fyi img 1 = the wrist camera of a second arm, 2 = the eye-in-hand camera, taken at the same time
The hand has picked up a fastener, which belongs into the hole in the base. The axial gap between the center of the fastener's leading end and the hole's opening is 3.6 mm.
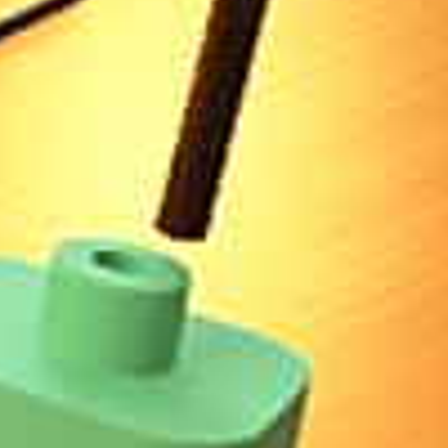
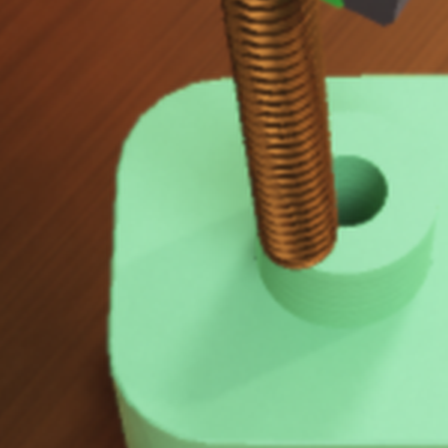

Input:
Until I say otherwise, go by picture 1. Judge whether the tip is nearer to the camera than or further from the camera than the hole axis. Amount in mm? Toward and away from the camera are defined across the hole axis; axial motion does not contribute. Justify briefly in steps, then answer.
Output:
Picture 1: tip at (179, 233), hole at (122, 262)
Picture 2: tip at (298, 237), hole at (346, 191)
Let g be the gap along the axis, d the offset away from picture 1's camera, and s the offset to the right in picture 1
s ≈ 6.6 mm
In picture 1 it looks 5.3 mm out along the axis: 0.95 g + 0.32 d = 5.3
In picture 2 it looks -4.5 mm out along the axis: 0.52 g - 0.81 d - 0.27 s = -4.5
Solving: g = 3.7 mm, d = 5.7 mm
=> further, 5.7 mm
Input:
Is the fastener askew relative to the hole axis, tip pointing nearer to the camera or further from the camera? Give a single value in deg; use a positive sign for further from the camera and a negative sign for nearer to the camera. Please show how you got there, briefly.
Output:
If it were straight, the fastener would be seen about 72° from end-on
It's seen about 69° from end-on
Its rear end leans 72 - 69 = 3° nearer to the camera, so its tip points further from the camera
=> 3
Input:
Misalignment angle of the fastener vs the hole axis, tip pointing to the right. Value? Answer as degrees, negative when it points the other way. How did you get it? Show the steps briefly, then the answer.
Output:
Tip at (179, 233)
30 mm back along its center line: (235, 20)
If it were straight, that would be at (222, 14)
The difference has a component of 13.1 px to the right
At about 7.85 px/mm, that's 13.1 / 7.85 = 1.7 mm
Its rear end leans asin(1.7 / 30) = 3° that way, so its tip points to the left
=> -3
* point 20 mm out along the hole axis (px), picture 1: (150, 116)
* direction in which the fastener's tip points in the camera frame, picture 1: [-0.21, 0.94, 0.27]
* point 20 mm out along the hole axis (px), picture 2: (352, 73)
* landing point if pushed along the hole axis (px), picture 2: (298, 255)
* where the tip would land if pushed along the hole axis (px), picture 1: (174, 259)
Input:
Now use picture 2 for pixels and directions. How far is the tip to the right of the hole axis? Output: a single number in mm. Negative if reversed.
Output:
-4.6
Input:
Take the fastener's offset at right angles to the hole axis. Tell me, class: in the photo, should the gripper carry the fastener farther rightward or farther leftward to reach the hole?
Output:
It should carry it farther rightward.
